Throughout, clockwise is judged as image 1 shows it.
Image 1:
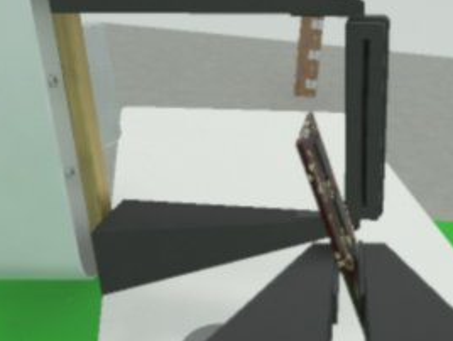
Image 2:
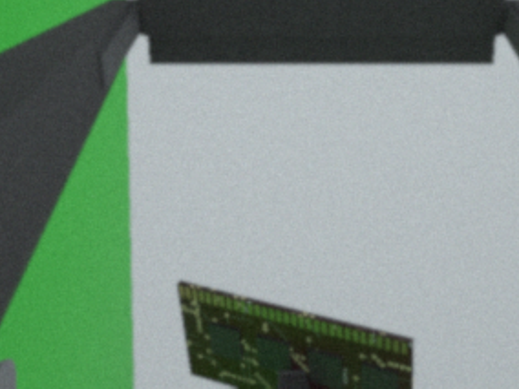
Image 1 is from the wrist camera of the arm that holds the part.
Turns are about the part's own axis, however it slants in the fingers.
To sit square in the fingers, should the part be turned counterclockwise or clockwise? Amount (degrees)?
clockwise, 18 deg
